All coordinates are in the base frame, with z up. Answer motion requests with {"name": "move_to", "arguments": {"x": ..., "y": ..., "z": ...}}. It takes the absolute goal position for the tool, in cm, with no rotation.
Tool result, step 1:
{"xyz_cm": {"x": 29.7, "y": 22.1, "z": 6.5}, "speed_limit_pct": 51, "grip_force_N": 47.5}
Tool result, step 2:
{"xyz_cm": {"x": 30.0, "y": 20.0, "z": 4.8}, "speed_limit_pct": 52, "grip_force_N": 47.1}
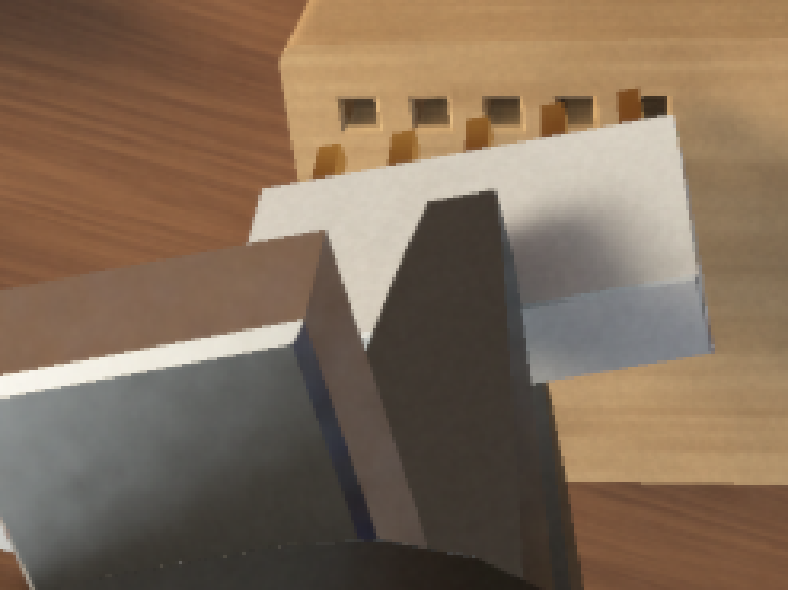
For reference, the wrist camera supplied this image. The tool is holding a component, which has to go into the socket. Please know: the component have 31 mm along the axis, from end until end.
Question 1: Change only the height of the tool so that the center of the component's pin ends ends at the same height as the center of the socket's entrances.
{"name": "move_to", "arguments": {"x": 30.0, "y": 20.0, "z": 4.2}}

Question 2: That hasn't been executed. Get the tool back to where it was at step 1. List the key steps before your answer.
Now at {"x": 30.0, "y": 20.0, "z": 4.8}
Move by {"x": -0.3, "y": 2.1, "z": 1.7}
x: 30.0 - 0.3 = 29.7
y: 20.0 + 2.1 = 22.1
z: 4.8 + 1.7 = 6.5
Answer: {"name": "move_to", "arguments": {"x": 29.7, "y": 22.1, "z": 6.5}}
